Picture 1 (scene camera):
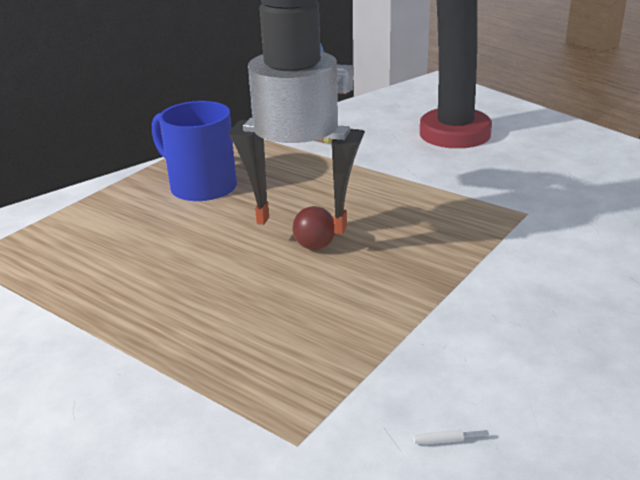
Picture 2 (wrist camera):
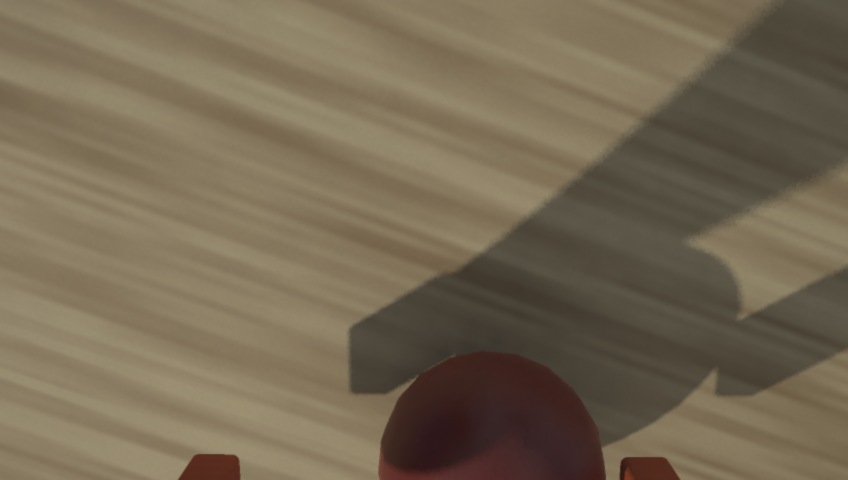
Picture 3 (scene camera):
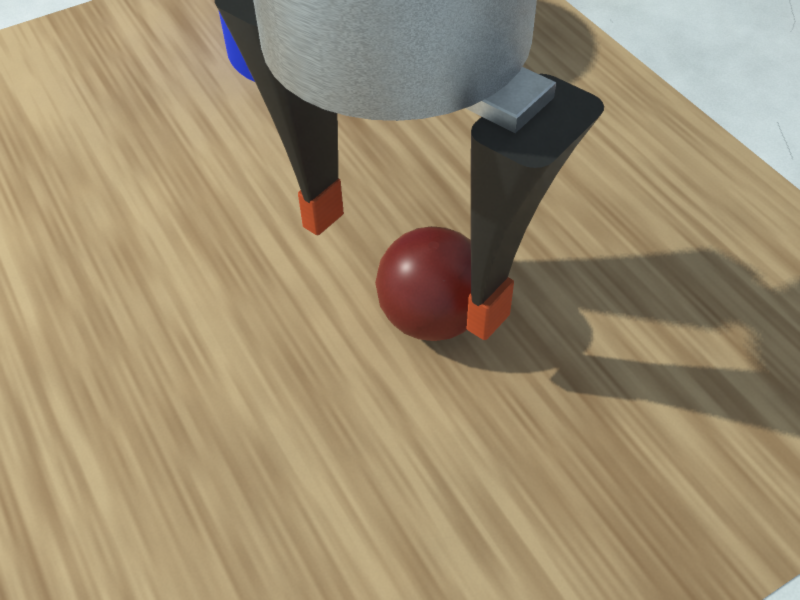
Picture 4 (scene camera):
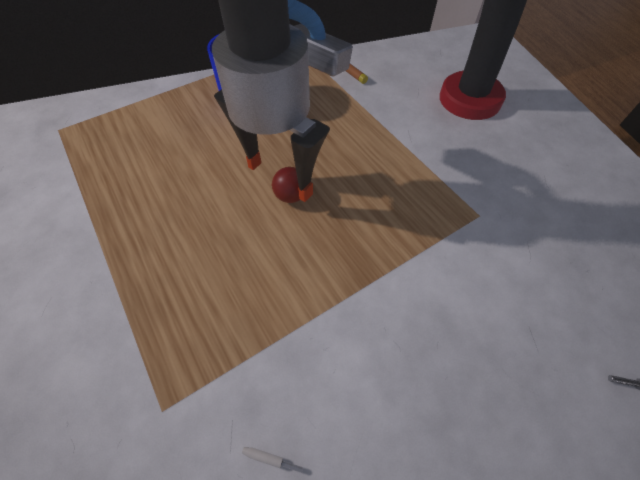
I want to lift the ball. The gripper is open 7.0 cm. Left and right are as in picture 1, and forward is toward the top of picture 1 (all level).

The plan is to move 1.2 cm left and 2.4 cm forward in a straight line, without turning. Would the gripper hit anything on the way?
Yes.
